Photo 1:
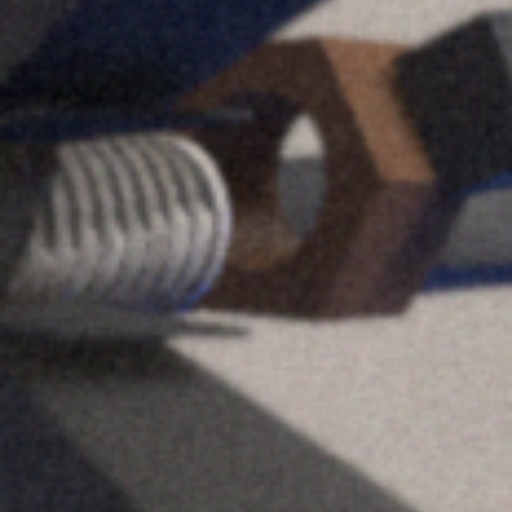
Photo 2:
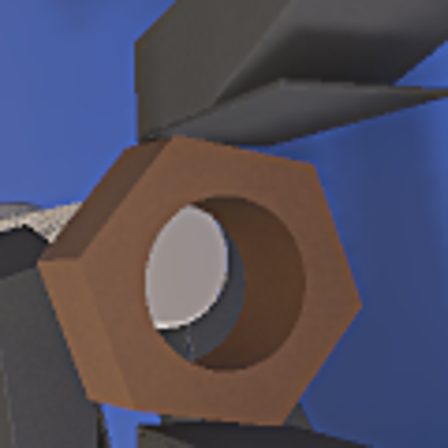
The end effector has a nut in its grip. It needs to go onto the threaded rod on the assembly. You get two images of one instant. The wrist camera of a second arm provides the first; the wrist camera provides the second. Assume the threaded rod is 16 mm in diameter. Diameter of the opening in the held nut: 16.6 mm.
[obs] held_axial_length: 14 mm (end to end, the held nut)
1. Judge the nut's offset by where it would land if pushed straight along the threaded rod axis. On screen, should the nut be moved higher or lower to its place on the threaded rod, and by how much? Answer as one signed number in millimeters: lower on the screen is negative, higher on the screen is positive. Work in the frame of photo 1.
-4 mm

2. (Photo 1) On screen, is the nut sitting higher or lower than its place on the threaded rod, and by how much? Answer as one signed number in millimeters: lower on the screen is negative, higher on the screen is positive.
+4 mm

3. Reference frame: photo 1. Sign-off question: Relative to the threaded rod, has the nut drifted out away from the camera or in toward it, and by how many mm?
In toward the camera, 2 mm

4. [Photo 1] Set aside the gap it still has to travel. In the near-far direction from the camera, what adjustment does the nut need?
Move it farther from the camera.

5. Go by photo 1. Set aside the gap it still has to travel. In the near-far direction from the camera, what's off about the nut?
It's too near the camera.
